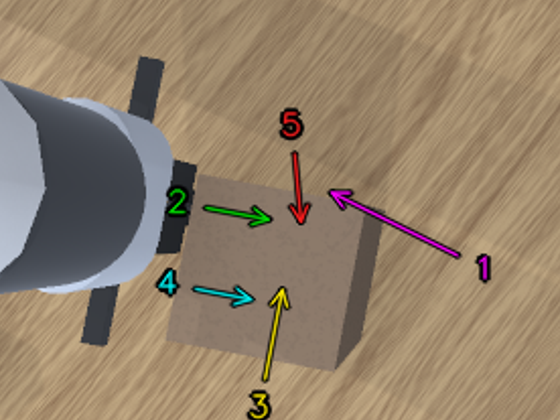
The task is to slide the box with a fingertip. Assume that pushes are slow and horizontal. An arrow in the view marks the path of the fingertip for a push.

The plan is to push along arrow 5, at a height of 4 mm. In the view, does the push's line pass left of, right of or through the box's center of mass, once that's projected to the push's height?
Through it

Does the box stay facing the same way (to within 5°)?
Yes.
